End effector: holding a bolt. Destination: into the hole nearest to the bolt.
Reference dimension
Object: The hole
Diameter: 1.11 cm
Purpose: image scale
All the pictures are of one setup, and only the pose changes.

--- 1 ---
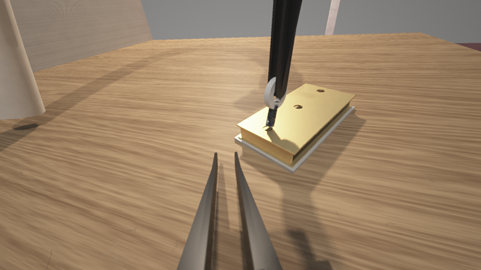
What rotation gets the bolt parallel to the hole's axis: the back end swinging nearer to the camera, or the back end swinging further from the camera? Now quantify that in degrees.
17 degrees nearer
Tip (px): x=269, y=125
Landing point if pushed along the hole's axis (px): x=269, y=128
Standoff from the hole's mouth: 4.0 mm

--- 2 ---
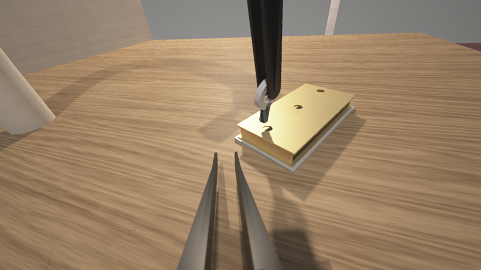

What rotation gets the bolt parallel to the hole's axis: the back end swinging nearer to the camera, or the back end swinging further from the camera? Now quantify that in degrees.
10 degrees further
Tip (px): x=263, y=120
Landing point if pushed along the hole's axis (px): x=263, y=126
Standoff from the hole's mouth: 7.7 mm

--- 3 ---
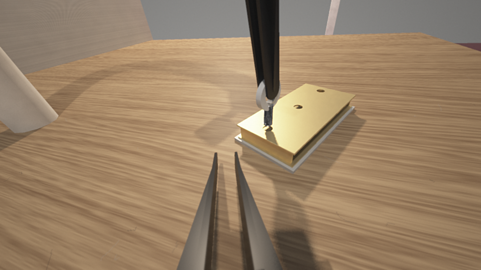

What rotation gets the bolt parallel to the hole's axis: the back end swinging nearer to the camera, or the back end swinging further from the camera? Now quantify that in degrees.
0 degrees
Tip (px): x=267, y=124
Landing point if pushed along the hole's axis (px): x=267, y=128
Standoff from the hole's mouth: 5.5 mm

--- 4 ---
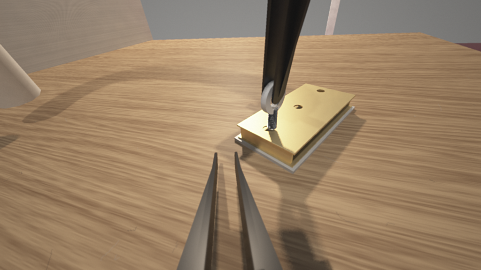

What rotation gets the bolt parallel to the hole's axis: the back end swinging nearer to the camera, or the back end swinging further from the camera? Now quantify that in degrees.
0 degrees
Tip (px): x=272, y=127
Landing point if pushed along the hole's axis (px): x=271, y=129
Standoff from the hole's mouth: 2.9 mm
